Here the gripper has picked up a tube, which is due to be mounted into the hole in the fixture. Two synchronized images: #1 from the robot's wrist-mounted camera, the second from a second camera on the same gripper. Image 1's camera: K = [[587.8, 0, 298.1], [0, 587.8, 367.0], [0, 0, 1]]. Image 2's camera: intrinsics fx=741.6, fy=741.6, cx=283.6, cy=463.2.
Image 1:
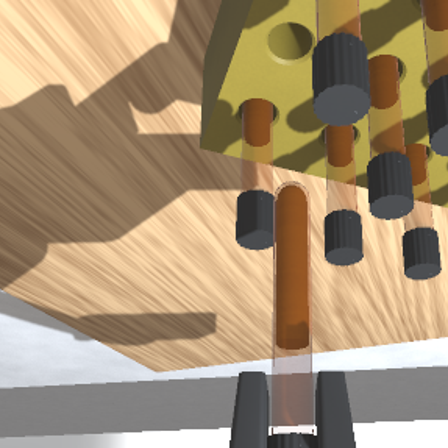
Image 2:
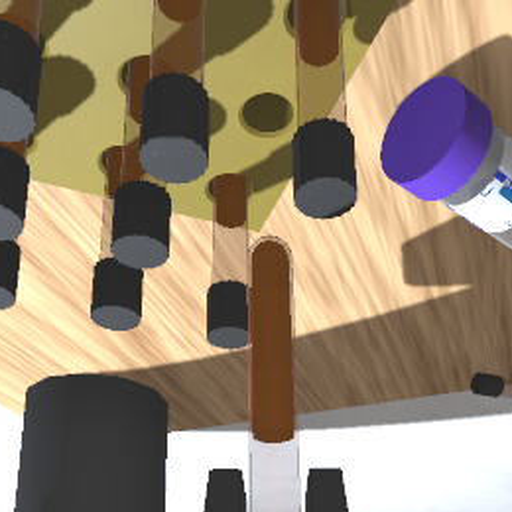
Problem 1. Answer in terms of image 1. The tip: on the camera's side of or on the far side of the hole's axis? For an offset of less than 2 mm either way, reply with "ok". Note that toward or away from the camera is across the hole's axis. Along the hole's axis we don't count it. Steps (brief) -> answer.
Image 1: tip at x=291, y=184, hole at x=290, y=44
Image 2: tip at x=269, y=240, hole at x=268, y=116
Let g be the gap along the axis, d the offset away from image 1's camera, and s the offset to the right in image 1
s ≈ 0.0 mm
In image 1 it looks 28.4 mm out along the axis: 0.68 g + 0.73 d = 28.4
In image 2 it looks 20.9 mm out along the axis: 0.72 g - 0.69 d = 20.9
Solving: g = 35.0 mm, d = 6.3 mm
Answer: Far side
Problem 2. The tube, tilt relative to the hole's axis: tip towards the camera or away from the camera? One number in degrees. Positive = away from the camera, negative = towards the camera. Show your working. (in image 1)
Tip at x=291, y=184
50 mm back along its center line: x=292, y=393
If it were straight, that would be at x=294, y=392
The difference has a component of 0.9 px away from the camera
At about 1.31 px/mm, that's 0.9 / 1.31 = 0.7 mm
Its tail end leans asin(0.7 / 50) = 1° that way, so its tip points towards the camera
Answer: -1
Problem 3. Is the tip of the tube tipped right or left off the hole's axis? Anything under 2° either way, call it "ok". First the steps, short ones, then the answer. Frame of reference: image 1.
Tip at x=291, y=184
50 mm back along its center line: x=292, y=393
If it were straight, that would be at x=294, y=392
The difference has a component of 1.6 px left
At about 4.86 px/mm, that's 1.6 / 4.86 = 0.3 mm
Its tail end leans asin(0.3 / 50) = 0° that way
Answer: ok
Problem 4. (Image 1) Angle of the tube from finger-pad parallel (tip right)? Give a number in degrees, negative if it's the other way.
0
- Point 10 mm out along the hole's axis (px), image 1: x=290, y=77
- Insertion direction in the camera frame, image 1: [-0.01, -0.95, 0.31]
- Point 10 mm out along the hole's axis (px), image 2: x=268, y=155
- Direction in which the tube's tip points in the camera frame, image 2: [-0.02, -0.94, 0.33]
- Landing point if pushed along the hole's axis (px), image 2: x=267, y=92
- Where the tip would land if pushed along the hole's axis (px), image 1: x=290, y=65
